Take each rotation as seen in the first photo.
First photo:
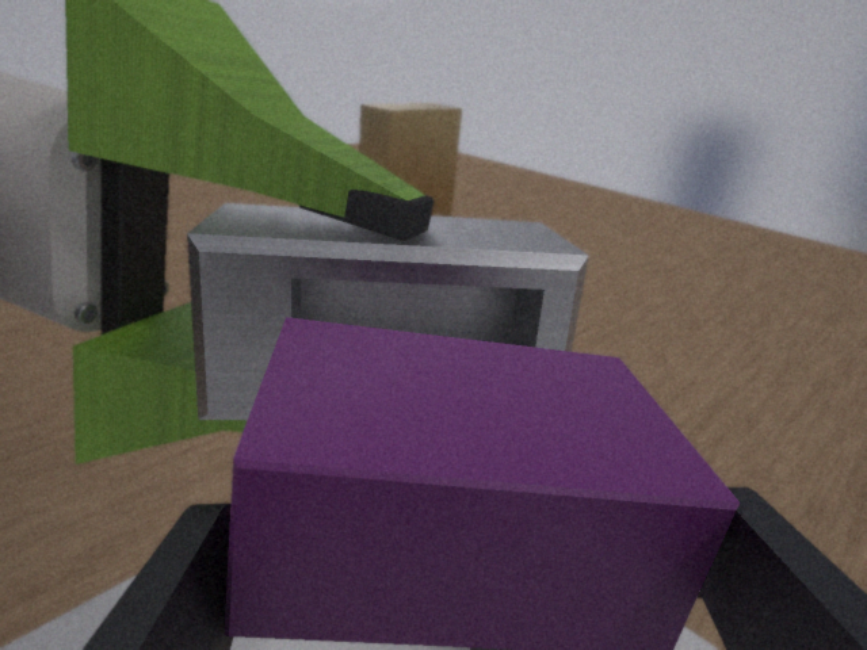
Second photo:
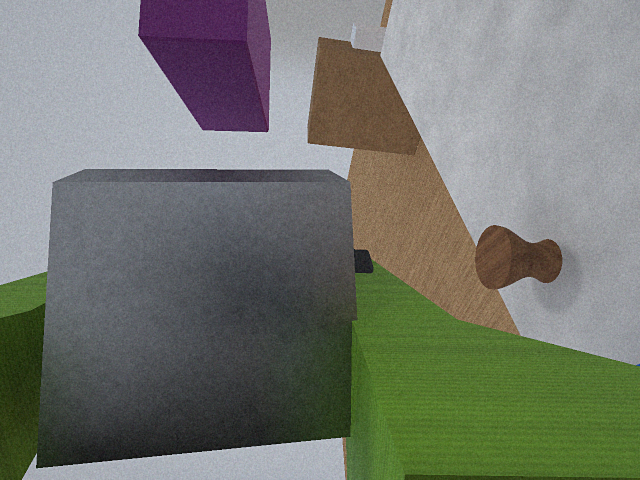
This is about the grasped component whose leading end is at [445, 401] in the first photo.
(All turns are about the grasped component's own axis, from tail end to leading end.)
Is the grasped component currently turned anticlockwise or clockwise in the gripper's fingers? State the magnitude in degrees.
11 deg clockwise

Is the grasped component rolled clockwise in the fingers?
yes
